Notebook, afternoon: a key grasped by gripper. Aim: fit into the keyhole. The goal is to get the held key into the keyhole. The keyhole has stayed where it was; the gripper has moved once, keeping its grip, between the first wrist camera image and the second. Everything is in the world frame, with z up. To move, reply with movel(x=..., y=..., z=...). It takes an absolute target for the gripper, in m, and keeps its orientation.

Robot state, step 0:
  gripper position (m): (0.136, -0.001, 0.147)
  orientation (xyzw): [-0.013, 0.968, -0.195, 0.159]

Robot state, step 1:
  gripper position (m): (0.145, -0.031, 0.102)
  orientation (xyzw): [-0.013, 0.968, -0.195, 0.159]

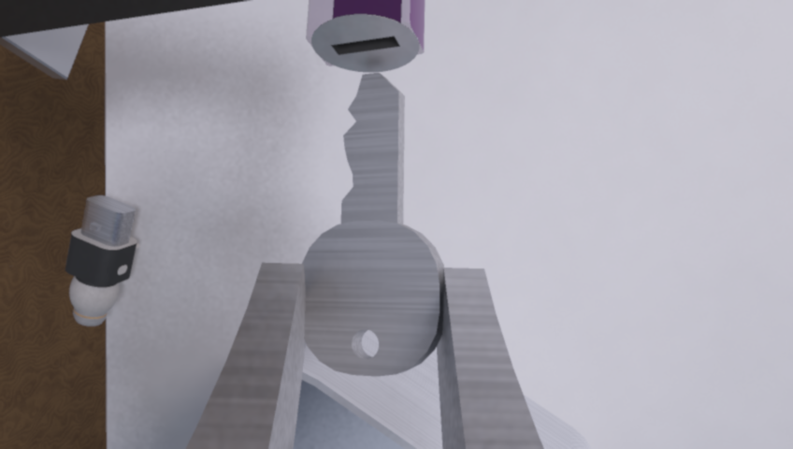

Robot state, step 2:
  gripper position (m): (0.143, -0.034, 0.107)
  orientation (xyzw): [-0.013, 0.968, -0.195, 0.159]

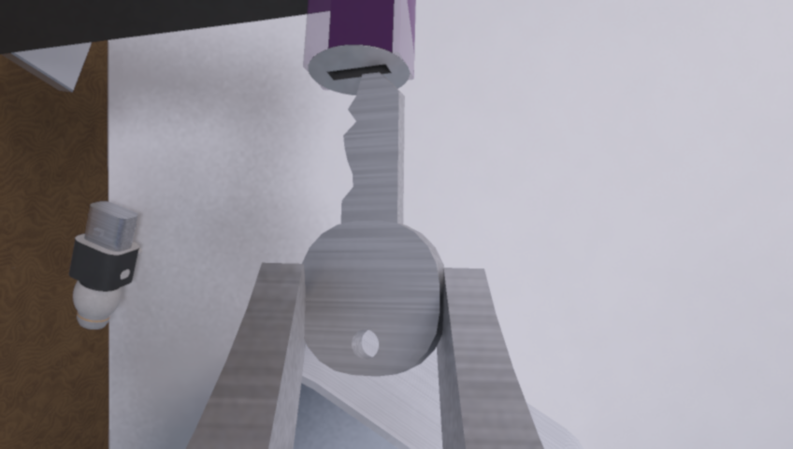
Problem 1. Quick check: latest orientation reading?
[-0.013, 0.968, -0.195, 0.159]
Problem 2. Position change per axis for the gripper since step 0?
(0.007, -0.033, -0.040)
